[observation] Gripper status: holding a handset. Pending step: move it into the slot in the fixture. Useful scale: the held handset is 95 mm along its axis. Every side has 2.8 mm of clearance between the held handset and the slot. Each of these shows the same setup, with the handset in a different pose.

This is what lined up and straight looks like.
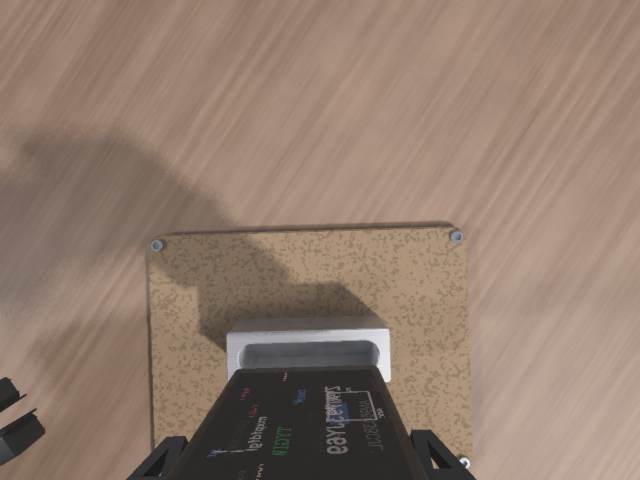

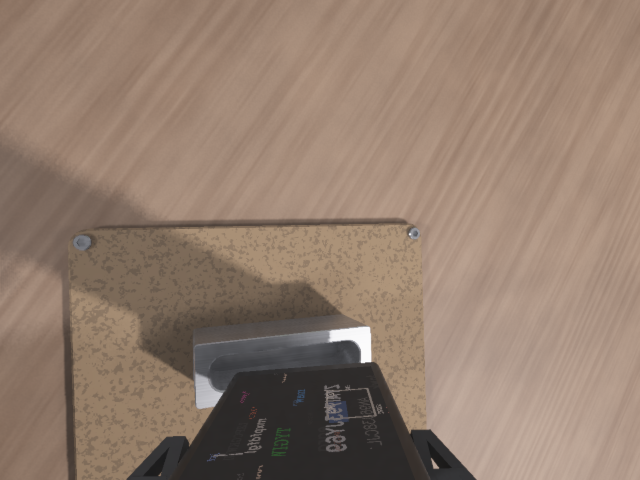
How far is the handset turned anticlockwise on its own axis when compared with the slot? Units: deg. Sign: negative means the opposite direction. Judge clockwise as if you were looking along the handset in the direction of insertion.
3

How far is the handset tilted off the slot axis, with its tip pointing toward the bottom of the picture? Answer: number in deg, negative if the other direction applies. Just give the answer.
-1
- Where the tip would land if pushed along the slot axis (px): (299,369)
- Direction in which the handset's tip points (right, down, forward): [0.00, 0.00, 1.00]
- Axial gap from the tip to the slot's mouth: 9.2 mm
